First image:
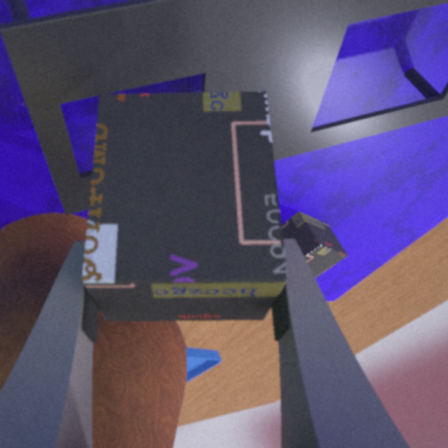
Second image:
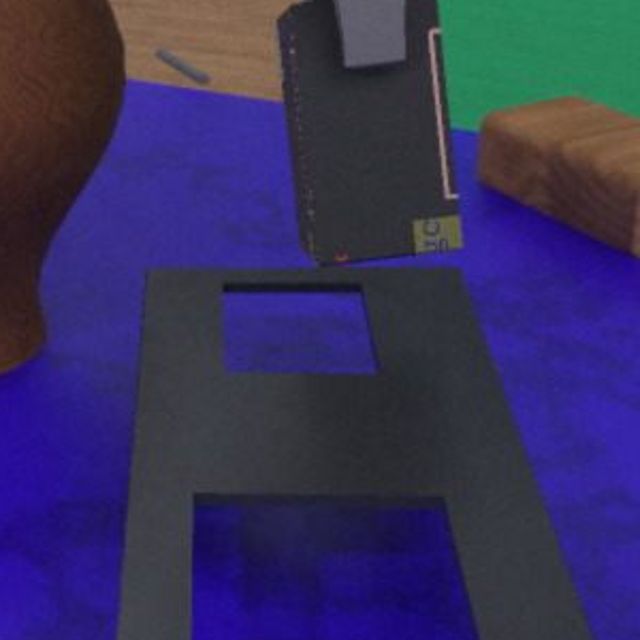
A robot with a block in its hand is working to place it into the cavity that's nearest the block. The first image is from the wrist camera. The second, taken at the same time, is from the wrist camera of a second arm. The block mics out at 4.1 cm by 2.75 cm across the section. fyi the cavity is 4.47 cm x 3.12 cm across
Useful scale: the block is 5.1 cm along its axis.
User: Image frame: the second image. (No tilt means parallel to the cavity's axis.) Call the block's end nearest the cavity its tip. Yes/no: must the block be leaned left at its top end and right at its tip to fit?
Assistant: no
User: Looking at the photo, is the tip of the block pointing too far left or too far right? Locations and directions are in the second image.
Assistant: It's pointing too far right.
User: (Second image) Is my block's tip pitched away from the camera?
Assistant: No.
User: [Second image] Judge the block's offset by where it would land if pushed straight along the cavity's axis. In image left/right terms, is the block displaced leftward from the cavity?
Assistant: No
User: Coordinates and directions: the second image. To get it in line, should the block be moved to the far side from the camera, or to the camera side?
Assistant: To the far side from the camera, 6.3 mm.
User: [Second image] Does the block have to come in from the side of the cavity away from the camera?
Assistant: No
